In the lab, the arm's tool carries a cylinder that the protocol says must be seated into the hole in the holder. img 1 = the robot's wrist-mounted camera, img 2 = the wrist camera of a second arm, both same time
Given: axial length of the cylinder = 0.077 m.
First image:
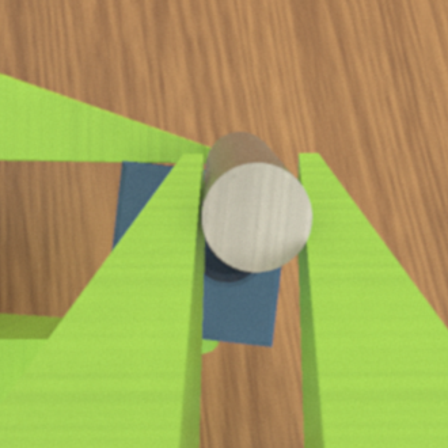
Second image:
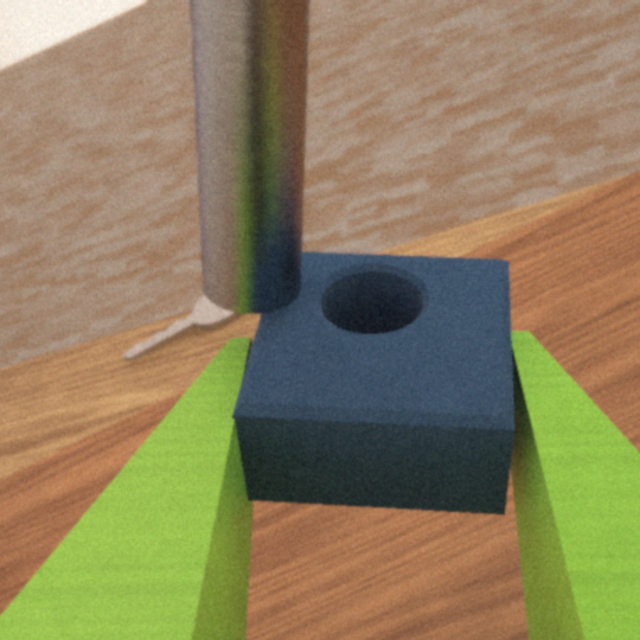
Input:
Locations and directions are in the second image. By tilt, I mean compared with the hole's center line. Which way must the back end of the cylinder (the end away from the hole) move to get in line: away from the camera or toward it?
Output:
Toward it
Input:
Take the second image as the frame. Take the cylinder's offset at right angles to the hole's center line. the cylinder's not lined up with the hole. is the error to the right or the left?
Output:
to the left
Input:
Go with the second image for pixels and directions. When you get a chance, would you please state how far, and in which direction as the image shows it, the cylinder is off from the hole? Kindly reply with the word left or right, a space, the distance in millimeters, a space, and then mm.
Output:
left 17 mm
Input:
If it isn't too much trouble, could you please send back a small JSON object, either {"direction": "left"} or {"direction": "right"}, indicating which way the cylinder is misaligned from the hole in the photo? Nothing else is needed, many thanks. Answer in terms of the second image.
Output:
{"direction": "left"}
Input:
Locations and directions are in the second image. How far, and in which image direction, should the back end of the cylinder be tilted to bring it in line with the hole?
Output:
5° to the left
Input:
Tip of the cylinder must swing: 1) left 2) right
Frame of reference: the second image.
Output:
2
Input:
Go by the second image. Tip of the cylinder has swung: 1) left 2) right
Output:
1
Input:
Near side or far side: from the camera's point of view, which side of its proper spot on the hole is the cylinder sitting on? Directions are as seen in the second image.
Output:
Far side
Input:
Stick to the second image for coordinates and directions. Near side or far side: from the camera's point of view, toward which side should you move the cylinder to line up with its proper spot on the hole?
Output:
Near side
